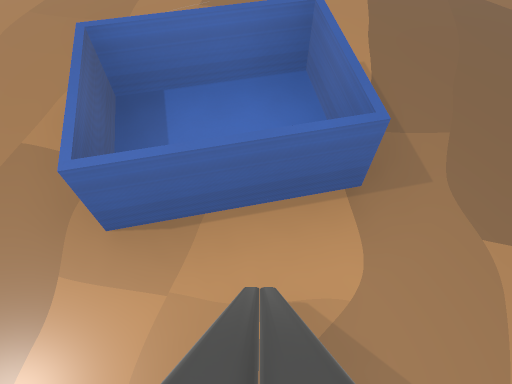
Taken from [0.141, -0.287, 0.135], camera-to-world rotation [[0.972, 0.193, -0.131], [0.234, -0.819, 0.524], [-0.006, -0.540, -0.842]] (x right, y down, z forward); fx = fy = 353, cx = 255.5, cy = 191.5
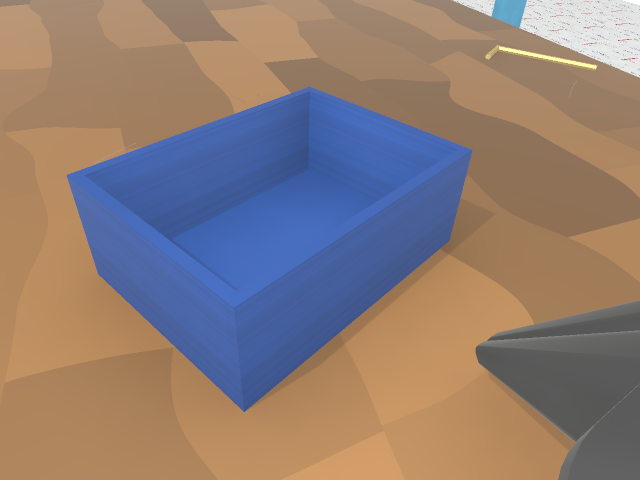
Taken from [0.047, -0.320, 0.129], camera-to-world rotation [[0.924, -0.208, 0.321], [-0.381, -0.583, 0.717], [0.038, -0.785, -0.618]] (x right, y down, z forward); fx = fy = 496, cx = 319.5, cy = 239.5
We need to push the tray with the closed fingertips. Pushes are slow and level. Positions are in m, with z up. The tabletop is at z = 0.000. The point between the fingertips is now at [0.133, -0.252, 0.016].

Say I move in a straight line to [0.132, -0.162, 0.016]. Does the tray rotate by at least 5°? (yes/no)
yes

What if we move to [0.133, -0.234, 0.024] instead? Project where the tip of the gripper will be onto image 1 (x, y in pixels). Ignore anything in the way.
[271, 235]
